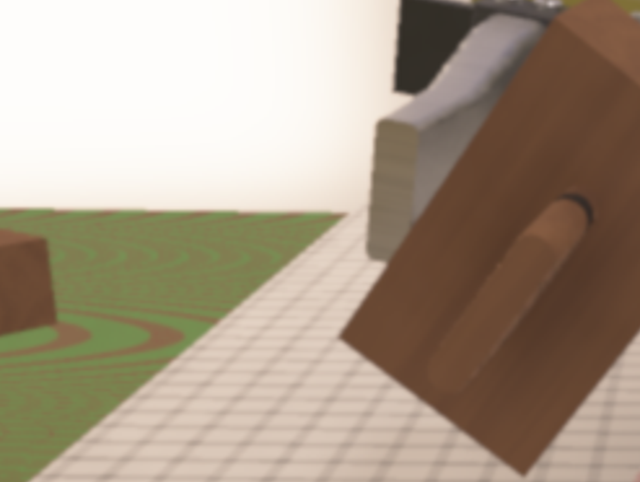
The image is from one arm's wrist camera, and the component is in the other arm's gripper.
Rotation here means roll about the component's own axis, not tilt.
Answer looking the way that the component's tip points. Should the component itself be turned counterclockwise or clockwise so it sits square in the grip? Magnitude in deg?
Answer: 28° clockwise

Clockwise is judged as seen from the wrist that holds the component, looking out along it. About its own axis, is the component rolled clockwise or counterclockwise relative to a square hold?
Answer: counterclockwise

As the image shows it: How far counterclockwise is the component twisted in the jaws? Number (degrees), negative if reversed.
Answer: -28

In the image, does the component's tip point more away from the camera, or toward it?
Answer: toward
